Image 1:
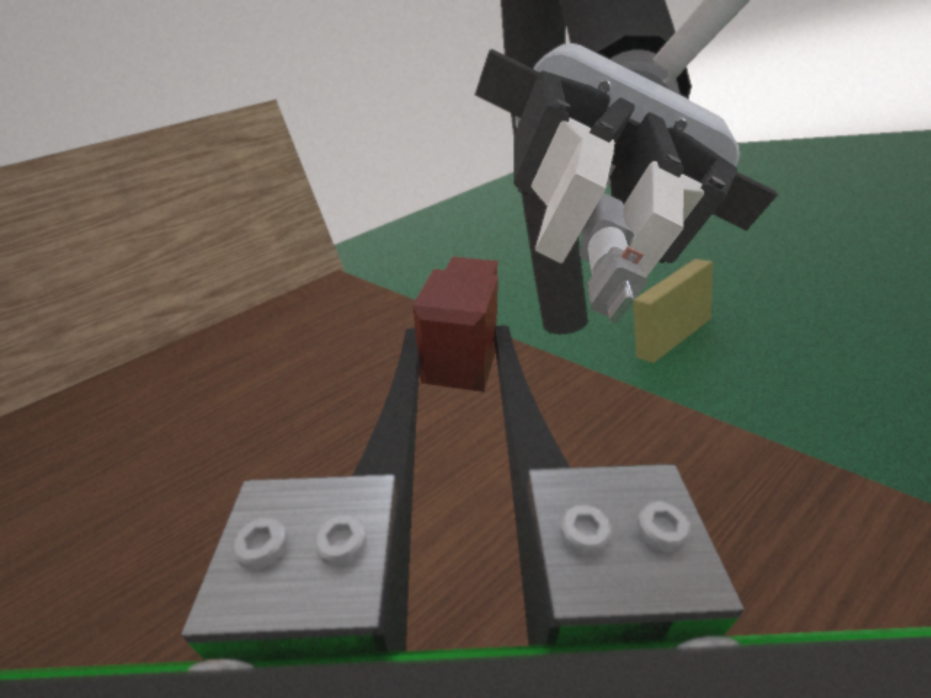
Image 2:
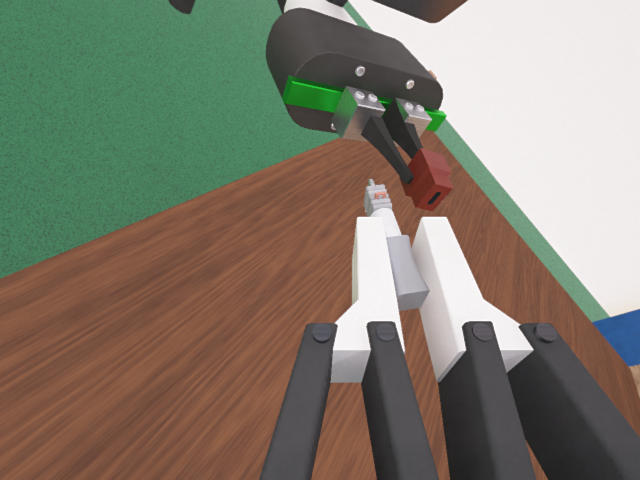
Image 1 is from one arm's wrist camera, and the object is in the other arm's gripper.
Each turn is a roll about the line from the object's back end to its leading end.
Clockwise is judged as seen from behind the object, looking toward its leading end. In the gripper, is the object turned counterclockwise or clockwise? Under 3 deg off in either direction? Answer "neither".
neither

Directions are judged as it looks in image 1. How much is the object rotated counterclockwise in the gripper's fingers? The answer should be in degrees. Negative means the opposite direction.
-1

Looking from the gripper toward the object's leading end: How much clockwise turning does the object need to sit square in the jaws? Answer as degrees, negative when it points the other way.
1
